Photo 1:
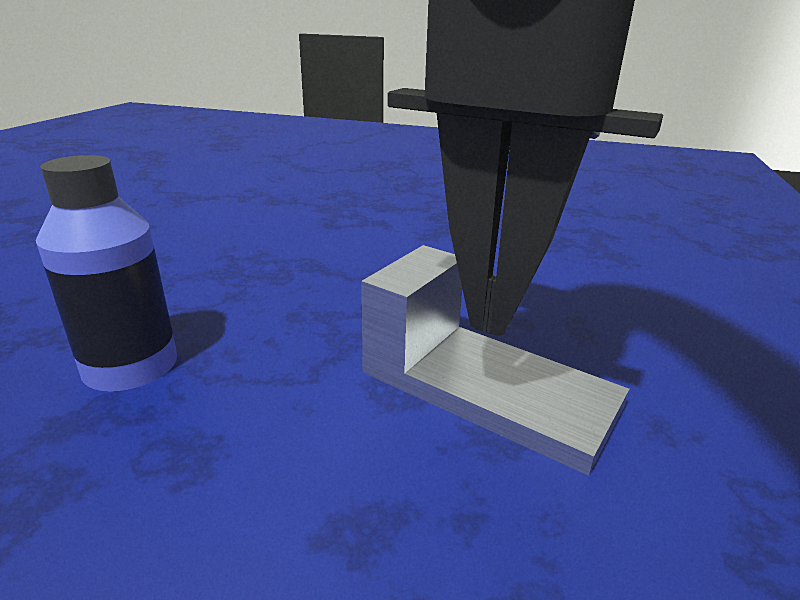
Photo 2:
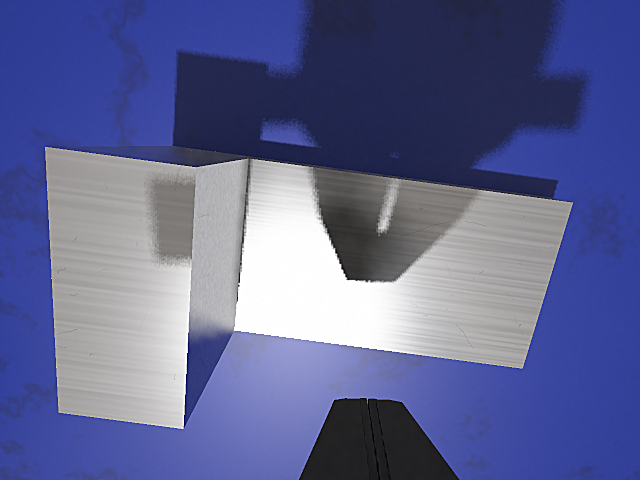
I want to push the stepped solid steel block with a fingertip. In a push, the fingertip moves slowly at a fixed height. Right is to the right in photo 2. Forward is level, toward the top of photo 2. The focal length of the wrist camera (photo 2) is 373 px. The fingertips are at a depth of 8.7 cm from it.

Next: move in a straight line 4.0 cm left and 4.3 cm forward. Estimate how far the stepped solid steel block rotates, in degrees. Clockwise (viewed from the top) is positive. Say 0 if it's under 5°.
0
